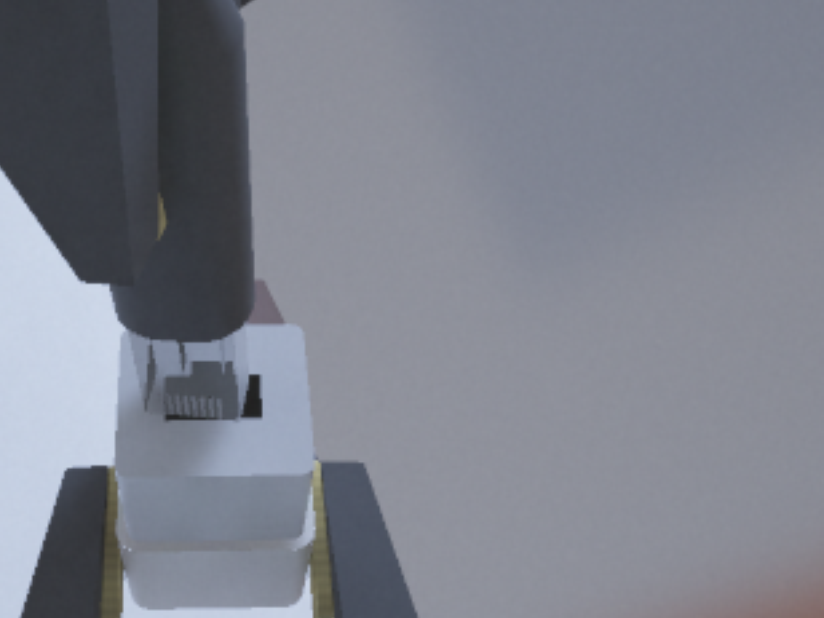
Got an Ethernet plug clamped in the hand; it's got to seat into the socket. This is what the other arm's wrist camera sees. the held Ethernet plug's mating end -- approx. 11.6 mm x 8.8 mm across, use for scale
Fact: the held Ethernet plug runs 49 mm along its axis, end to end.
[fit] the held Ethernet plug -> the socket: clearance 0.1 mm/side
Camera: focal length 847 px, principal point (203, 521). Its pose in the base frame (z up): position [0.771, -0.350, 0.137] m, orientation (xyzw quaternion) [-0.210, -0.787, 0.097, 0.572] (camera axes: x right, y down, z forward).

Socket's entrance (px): (213, 397)
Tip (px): (197, 397)
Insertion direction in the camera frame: [0.02, 0.49, 0.87]
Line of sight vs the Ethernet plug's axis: 41.2°
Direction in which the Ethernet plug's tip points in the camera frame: [0.08, 0.54, 0.84]
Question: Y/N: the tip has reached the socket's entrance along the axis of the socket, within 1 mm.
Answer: Yes
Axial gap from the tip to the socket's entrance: 0.7 mm
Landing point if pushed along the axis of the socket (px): (197, 400)
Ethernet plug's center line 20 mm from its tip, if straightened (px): (192, 275)
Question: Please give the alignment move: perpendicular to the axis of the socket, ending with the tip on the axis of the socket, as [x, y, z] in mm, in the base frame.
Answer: [-0.8, 0.5, 1.7]
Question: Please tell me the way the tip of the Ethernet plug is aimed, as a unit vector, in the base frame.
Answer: [-0.69, 0.59, -0.42]
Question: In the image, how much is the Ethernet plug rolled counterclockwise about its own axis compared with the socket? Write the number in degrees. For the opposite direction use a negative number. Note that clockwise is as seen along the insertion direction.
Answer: -11.2
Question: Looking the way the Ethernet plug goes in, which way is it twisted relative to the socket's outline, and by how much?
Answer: Clockwise, 11.2°
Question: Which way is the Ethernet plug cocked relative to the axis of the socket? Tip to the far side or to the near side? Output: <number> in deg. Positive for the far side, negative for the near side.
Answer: -3.5
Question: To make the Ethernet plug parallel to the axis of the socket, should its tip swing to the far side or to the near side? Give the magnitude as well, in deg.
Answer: 3.5° to the far side
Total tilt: 4.8°
